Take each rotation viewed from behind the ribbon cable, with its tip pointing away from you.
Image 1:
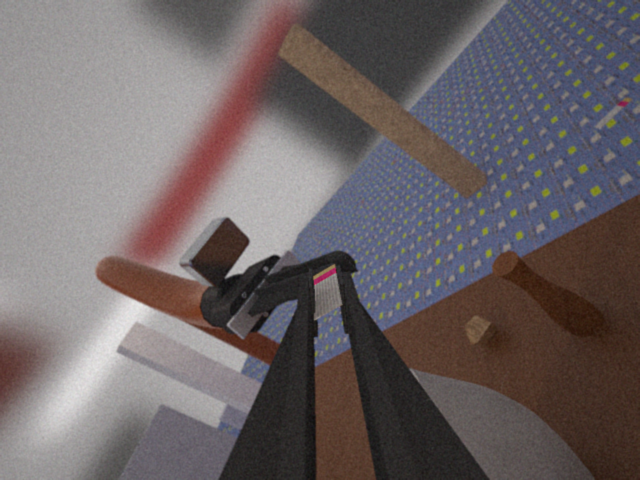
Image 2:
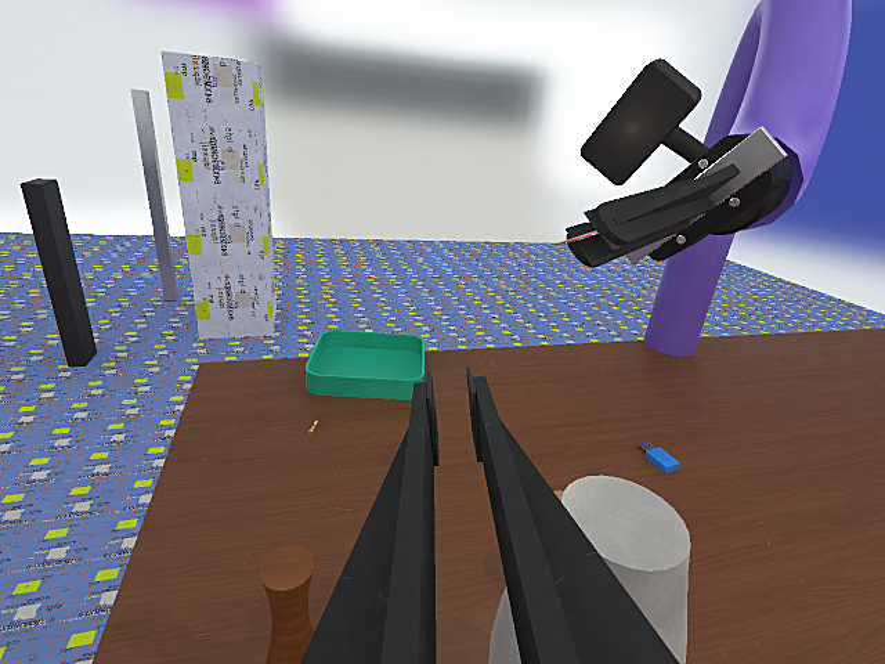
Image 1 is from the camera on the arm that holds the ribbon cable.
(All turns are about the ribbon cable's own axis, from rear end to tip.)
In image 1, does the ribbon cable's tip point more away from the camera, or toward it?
away
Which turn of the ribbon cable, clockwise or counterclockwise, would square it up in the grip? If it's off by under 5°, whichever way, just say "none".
clockwise
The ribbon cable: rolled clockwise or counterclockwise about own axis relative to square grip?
counterclockwise
